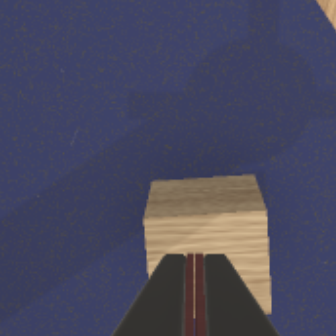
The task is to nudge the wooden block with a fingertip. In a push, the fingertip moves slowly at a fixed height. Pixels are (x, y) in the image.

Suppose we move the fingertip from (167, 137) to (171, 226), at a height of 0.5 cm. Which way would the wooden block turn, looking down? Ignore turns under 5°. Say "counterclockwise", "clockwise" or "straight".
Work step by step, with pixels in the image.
In the image, it goes mostly down.
The center of mass is at (207, 242). Projected to the push's height, it's at (206, 225).
The push's line passes left of the center of mass.
Pushing down, left of the center of mass, turns it counterclockwise.
Answer: counterclockwise
